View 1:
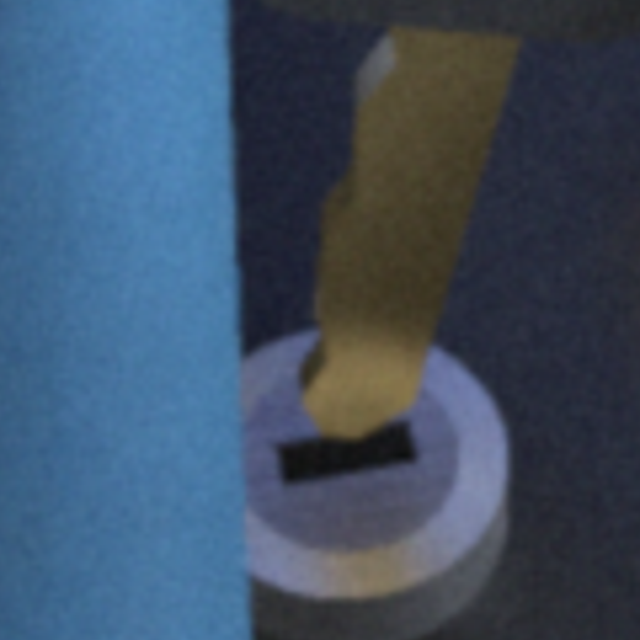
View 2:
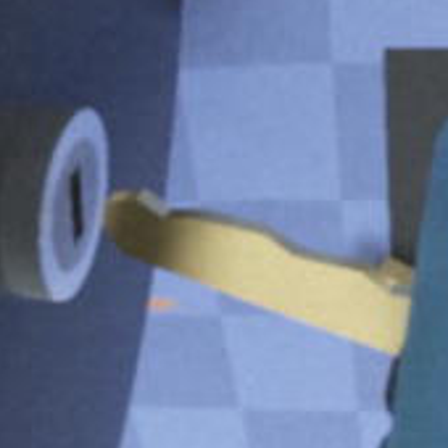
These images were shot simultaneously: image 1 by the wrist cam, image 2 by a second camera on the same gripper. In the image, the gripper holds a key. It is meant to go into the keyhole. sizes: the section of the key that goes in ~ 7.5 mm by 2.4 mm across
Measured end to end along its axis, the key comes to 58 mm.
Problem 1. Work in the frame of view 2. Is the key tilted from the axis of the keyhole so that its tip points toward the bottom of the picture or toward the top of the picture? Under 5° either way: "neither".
Up

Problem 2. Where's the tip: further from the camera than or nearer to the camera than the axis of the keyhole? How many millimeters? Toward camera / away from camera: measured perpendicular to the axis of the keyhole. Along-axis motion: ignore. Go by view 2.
Nearer, 0.6 mm

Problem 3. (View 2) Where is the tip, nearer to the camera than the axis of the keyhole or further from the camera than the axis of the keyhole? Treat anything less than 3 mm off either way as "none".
none

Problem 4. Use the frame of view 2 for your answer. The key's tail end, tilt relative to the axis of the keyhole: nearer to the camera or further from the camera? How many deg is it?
Further, 1°

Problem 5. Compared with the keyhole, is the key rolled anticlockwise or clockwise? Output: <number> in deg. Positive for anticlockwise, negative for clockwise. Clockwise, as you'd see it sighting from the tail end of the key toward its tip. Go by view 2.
-7
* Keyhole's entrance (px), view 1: (346, 453)
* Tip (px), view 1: (339, 418)
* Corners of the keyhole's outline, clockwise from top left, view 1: (274, 444), (408, 419), (420, 462), (282, 488)
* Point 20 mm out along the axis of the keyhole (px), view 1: (340, 199)
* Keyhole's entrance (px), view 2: (76, 205)
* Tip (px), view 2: (107, 207)
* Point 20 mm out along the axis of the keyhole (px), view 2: (268, 231)
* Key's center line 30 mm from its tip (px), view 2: (389, 311)
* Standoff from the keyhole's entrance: 3.5 mm
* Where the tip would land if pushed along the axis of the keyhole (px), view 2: (74, 203)
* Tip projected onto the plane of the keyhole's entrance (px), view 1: (340, 460)
